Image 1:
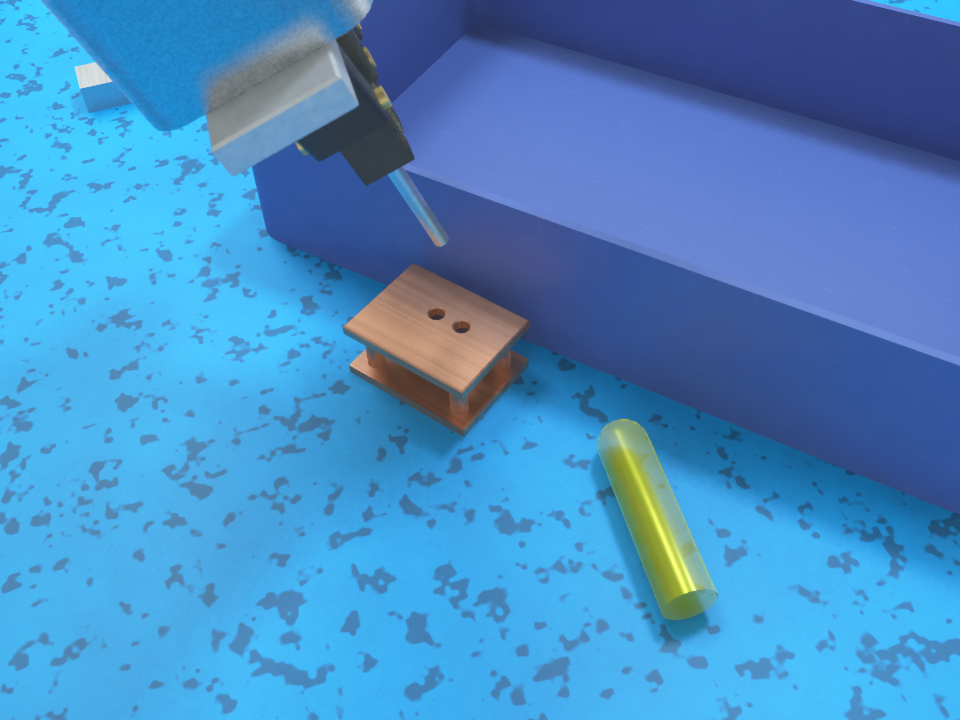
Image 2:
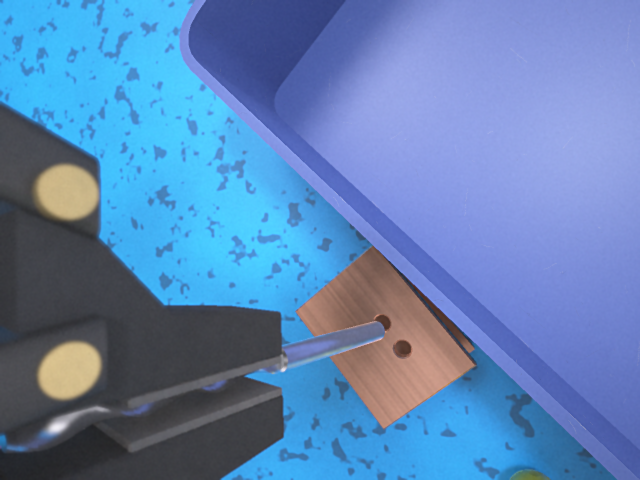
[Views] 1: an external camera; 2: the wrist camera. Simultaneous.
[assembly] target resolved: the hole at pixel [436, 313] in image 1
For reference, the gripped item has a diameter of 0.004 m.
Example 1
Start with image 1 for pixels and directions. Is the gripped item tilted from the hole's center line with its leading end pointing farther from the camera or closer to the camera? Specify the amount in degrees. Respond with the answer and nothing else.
Farther, 4°
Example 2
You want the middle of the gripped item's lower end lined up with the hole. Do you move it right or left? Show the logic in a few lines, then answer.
Leading end at (442, 241), hole at (436, 313)
Gap along the axis ≈ 22.4 mm
Pushed straight in, it lands at (445, 302)
Its miss has a component of 9.8 px right
Scale that way ≈ 3.69 px/mm
Offset = 9.8 / 3.69 = 2.7 mm
So: Left
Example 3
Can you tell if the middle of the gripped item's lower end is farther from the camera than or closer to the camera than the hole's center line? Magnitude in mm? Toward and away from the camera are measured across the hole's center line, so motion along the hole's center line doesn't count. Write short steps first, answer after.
Image 1: leading end at (442, 241), hole at (436, 313)
Image 2: leading end at (377, 330), hole at (381, 323)
Let g be the gap along the axis, d the offset away from image 1's camera, and s the offset to the right in image 1
s ≈ 2.7 mm
In image 1 it looks 18.2 mm out along the axis: 0.7 g + 0.72 d - 0.01 s = 18.2
In image 2 it looks 1.7 mm out along the axis: 0.27 g - 0.82 d - 0.5 s = 1.7
Solving: g = 22.3 mm, d = 3.6 mm
So: Farther, 3.6 mm
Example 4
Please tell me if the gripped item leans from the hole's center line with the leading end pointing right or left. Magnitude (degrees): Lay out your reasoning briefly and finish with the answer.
Leading end at (442, 241)
20 mm back along its center line: (407, 189)
If it were straight, that would be at (438, 179)
The difference has a component of 31.8 px left
At about 4.17 px/mm, that's 31.8 / 4.17 = 7.6 mm
Its rear end leans asin(7.6 / 20) = 22° that way, so its leading end points right
So: Right, 22°
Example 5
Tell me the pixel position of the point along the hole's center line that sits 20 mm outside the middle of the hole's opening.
(432, 258)
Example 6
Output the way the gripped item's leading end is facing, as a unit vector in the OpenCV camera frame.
[0.39, 0.54, 0.75]
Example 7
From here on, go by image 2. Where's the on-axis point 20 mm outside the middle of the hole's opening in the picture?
(365, 341)
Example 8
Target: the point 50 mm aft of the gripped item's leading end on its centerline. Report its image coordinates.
(141, 399)
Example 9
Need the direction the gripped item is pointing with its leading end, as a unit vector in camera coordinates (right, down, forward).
[0.67, 0.00, 0.74]
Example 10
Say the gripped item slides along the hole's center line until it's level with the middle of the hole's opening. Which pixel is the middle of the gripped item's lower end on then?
(394, 312)
